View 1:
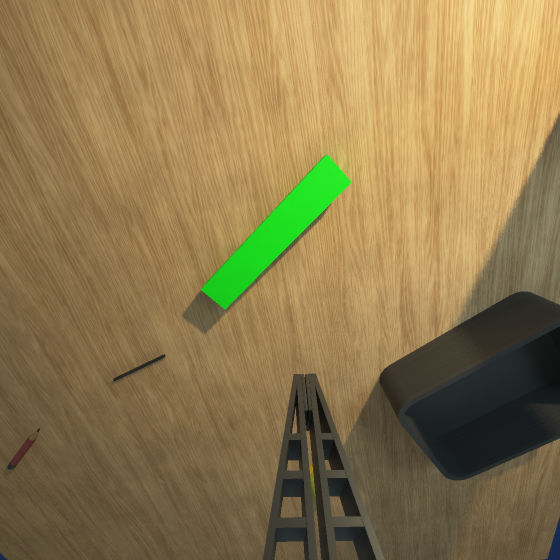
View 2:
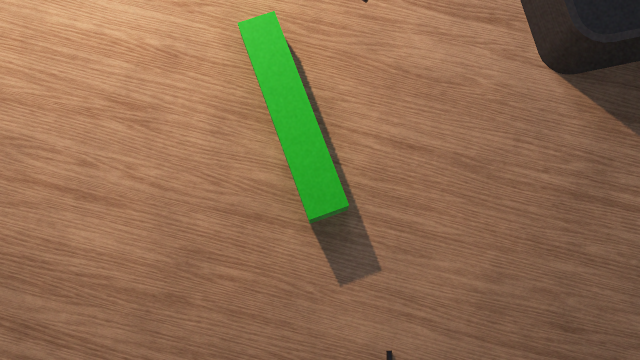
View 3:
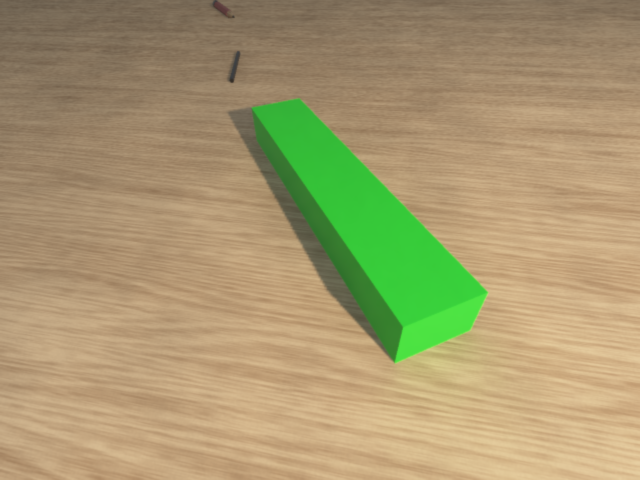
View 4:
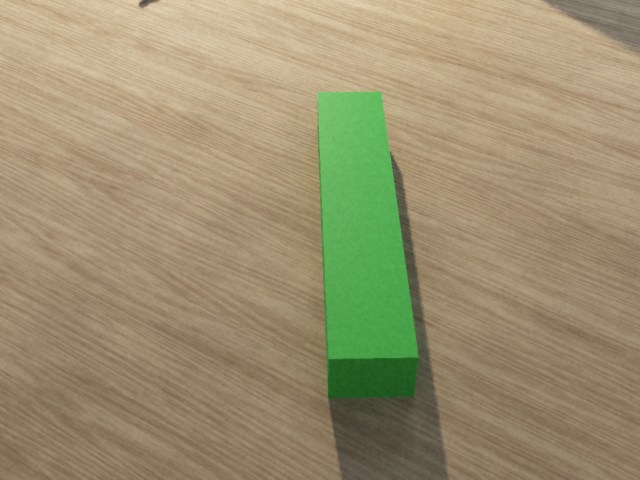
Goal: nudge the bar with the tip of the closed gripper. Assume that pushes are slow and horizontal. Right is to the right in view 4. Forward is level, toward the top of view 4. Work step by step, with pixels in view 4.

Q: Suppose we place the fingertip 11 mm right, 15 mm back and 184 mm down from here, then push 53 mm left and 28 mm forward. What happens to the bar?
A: Center of mass: (358, 222)
Path: (453, 247) to (334, 207)
Looking along the push, its line passes 1 mm right of the center of mass.
That leaves almost no lever to turn it.
Answer: It slides along with almost no turn.
